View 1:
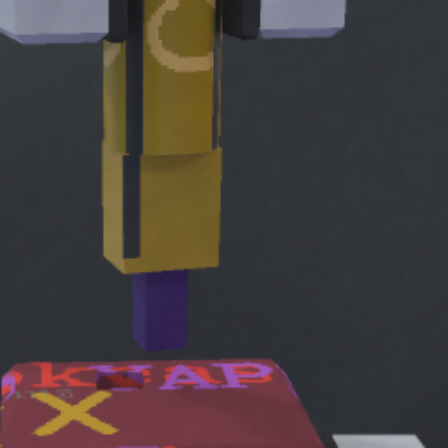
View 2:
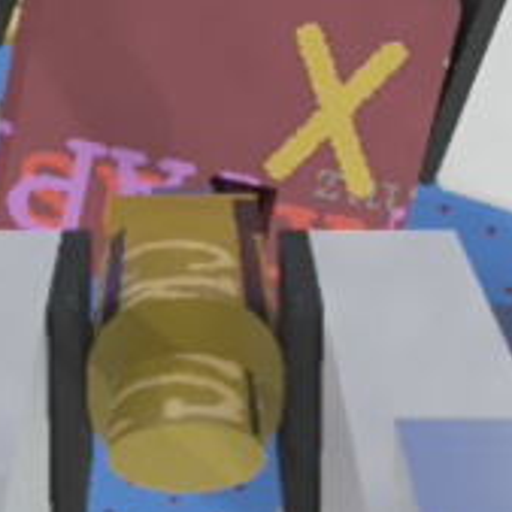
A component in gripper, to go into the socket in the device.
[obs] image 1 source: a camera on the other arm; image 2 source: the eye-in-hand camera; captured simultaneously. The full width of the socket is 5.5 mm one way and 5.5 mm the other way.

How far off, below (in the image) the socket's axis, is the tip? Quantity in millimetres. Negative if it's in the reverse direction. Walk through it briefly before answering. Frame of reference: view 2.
Tip at (182, 215), socket at (236, 214)
Gap along the axis ≈ 4.3 mm
Pushed straight in, it lands at (182, 203)
Its miss has a component of 11.4 px up in the image
Scale that way ≈ 12.28 px/mm
Offset = 11.4 / 12.28 = 0.9 mm
=> -0.9
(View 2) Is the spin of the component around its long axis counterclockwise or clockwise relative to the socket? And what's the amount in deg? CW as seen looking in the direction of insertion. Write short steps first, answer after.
Across its tip, its midline runs from (151, 215) to (213, 215)
Matched to the socket, that would run from (152, 209) to (212, 222)
So it's rolled about 13° counterclockwise
=> counterclockwise, 13°
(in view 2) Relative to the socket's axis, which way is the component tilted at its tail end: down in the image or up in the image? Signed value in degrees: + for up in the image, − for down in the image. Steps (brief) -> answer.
Tip at (182, 215)
50 mm back along its center line: (186, 419)
If it were straight, that would be at (181, 417)
The difference has a component of 1.8 px down in the image
At about 16.55 px/mm, that's 1.8 / 16.55 = 0.1 mm
Its tail end leans asin(0.1 / 50) = 0° that way
=> 0
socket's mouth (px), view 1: (120, 380)
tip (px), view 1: (159, 343)
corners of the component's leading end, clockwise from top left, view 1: (133, 339), (172, 335), (186, 348), (145, 352)
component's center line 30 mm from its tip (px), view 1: (162, 65)
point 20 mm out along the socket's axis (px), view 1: (120, 204)
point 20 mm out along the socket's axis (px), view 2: (242, 279)
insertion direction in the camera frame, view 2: [0.01, -0.29, 0.96]
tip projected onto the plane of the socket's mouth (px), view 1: (158, 379)
